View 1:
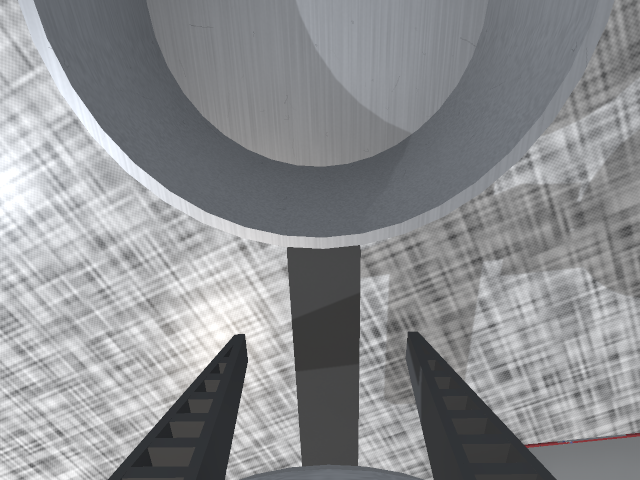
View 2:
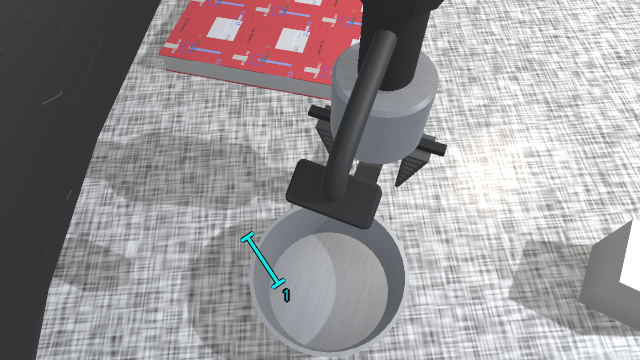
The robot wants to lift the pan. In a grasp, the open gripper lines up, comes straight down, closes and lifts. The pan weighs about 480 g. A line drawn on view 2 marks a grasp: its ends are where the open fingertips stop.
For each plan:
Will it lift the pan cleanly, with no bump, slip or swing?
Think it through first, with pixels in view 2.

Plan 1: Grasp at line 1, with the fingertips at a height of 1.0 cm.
Open fingertips: (247, 237) and (278, 283)
Way in: clear.
The fingers overlap it by 4.2 cm from their tips.
Width at the pads: 2.2 cm
Once gripped, the pads press on it about 25° from head-on.
Weight: about 480 g
Center of mass: (332, 273), 6.3 cm horizontally from the middle of where it's gripped
That's more twist than the pads can resist.
Answer: No
